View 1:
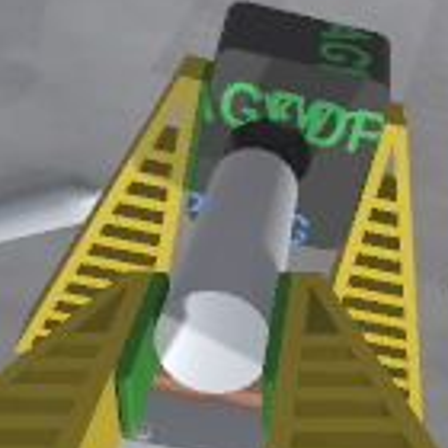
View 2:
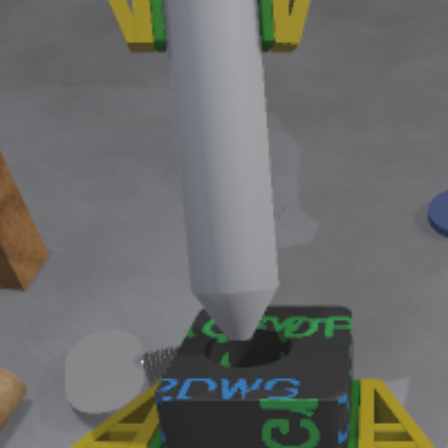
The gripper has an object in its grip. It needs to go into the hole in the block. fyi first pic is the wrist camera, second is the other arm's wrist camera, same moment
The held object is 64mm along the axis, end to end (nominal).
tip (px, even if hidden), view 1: x=258, y=170
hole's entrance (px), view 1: x=268, y=155
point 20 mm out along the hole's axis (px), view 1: x=257, y=220
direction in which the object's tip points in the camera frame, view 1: [0.03, -0.43, 0.90]
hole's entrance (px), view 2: x=248, y=347
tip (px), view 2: x=239, y=338
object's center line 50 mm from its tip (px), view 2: x=215, y=52
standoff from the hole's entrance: 2.7 mm
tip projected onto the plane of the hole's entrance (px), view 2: x=240, y=351
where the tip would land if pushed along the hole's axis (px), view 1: x=260, y=162

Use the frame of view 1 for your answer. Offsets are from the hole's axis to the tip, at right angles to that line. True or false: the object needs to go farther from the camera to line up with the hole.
False

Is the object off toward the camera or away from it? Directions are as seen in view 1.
away

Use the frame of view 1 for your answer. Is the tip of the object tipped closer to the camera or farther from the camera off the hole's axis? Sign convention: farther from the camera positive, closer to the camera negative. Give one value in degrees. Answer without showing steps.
14

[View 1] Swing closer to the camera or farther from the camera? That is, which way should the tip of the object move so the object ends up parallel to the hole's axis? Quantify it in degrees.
closer, 14 degrees

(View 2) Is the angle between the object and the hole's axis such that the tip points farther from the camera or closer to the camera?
closer

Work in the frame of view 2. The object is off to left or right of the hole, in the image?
Left

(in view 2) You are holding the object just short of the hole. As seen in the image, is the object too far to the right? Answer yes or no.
No
